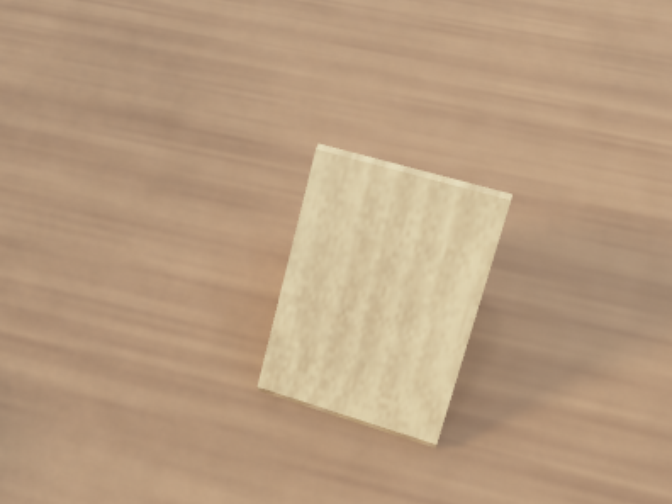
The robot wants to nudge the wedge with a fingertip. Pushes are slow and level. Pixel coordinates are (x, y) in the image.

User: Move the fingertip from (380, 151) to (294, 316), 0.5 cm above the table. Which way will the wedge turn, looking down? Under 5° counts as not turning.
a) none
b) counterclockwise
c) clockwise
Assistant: b

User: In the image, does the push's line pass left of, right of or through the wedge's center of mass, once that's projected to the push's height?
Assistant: Left of it

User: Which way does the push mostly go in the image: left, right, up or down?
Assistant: down
